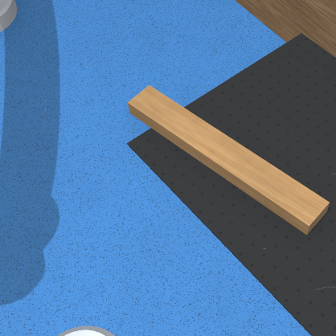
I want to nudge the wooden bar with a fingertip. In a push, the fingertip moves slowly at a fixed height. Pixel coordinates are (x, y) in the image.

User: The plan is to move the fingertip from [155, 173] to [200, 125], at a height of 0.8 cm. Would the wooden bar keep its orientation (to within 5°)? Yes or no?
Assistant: No
